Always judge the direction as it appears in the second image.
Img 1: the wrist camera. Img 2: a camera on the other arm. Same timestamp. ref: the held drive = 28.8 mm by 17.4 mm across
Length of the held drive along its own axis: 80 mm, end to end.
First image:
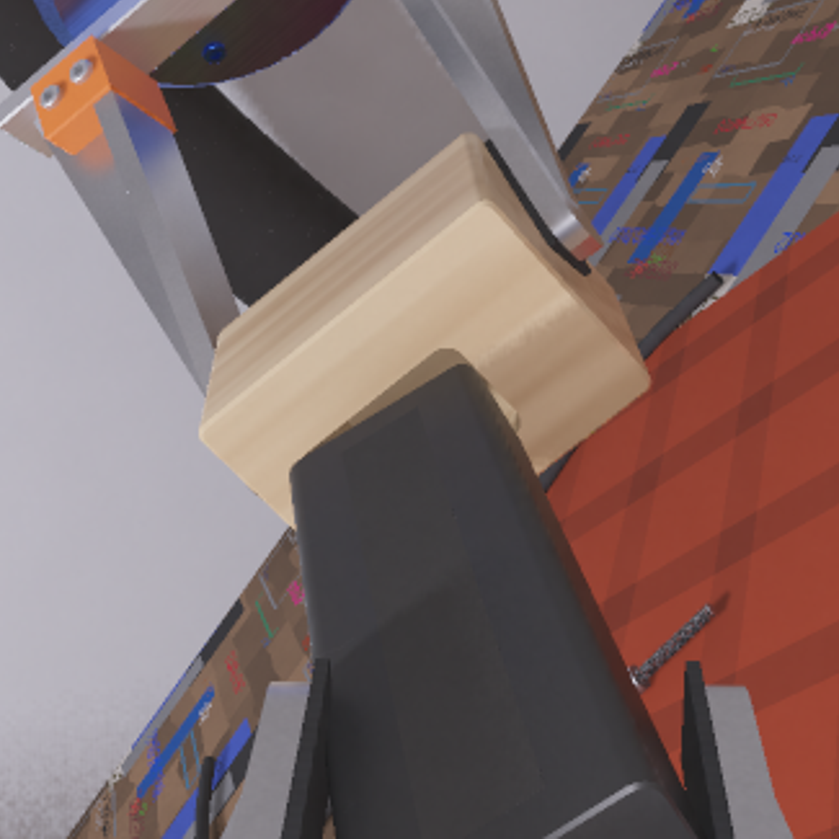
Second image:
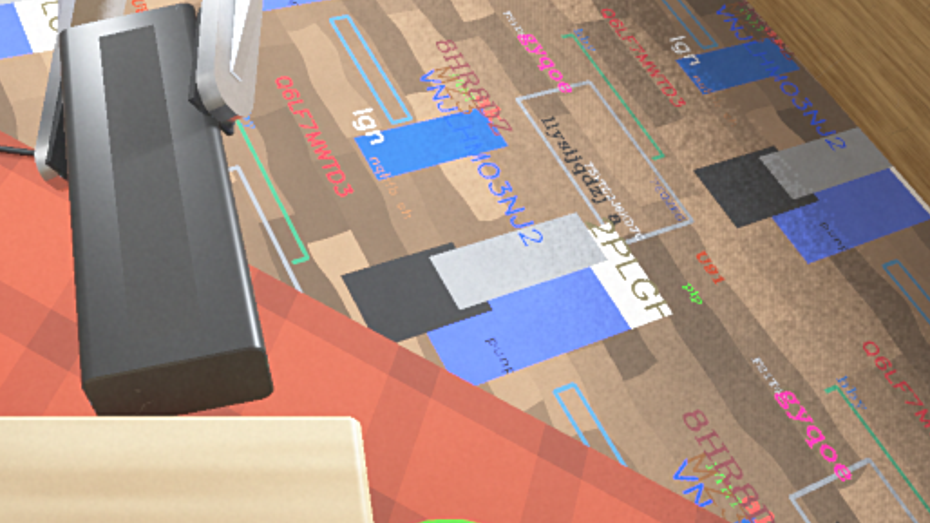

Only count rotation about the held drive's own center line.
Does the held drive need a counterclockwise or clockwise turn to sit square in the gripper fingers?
counterclockwise
